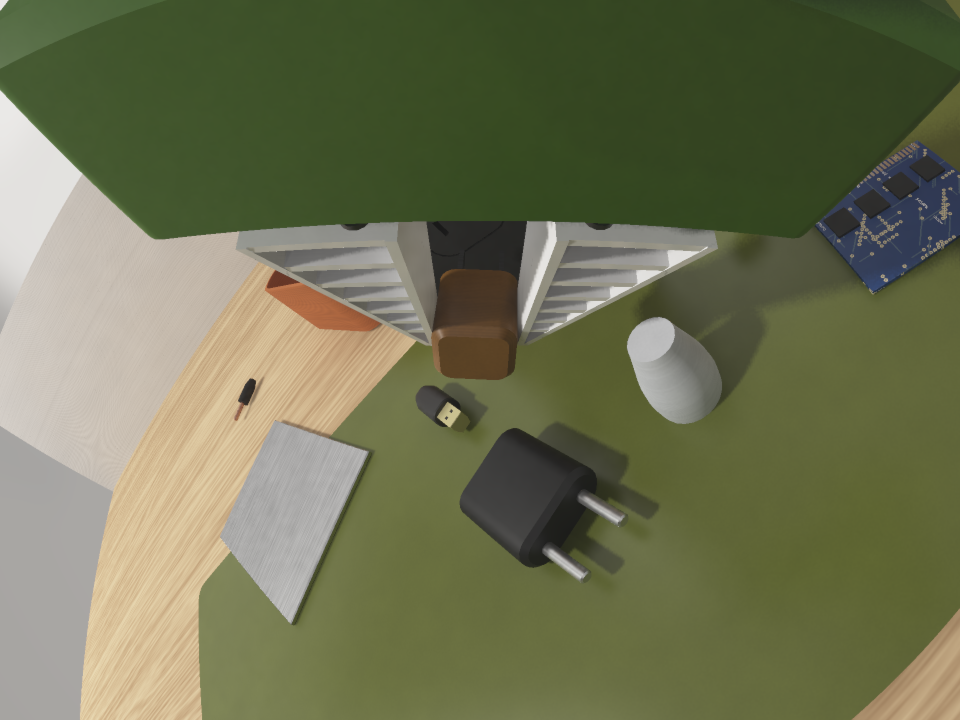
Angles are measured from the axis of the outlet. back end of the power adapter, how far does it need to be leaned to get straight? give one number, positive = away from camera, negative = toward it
-3°

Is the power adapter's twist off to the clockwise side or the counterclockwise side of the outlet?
clockwise

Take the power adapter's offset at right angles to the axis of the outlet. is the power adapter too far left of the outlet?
no

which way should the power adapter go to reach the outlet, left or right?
left

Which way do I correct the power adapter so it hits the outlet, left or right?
left

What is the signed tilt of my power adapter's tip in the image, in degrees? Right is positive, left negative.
3°

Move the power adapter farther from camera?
No
